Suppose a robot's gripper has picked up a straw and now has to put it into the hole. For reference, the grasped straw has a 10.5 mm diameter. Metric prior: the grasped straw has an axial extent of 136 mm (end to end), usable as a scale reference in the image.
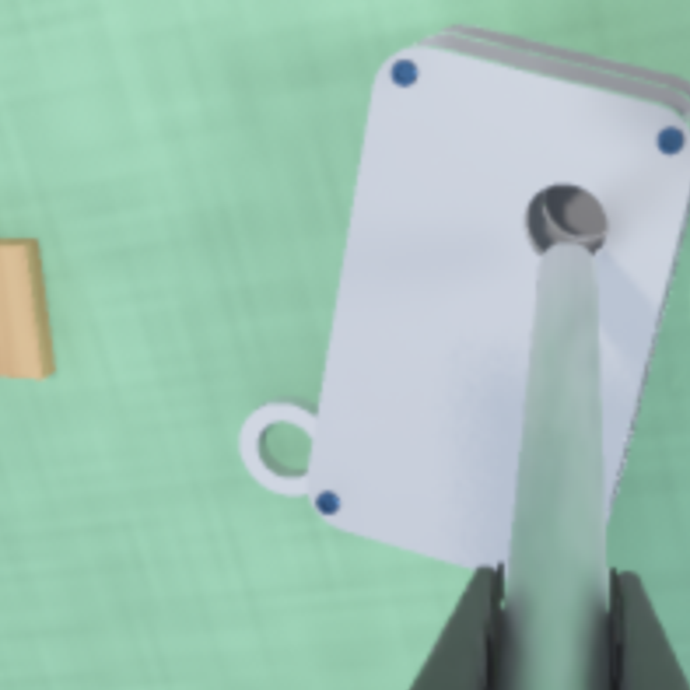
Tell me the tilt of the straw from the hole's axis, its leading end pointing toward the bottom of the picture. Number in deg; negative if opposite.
-0.4

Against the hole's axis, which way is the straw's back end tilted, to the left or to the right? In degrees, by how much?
right, 10.0 degrees

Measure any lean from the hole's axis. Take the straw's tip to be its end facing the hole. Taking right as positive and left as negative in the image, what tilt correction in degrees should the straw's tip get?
10.0°

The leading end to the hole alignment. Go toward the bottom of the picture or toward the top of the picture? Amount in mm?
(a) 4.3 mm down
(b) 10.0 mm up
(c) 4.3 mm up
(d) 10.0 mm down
c
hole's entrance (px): (565, 225)
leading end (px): (567, 271)
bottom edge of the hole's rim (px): (564, 265)
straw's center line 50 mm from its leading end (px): (563, 381)
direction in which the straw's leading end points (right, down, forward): [0.04, -0.31, 0.95]
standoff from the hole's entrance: 14.1 mm
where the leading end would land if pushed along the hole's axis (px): (581, 248)
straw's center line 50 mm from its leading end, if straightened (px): (502, 376)
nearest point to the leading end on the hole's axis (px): (550, 246)
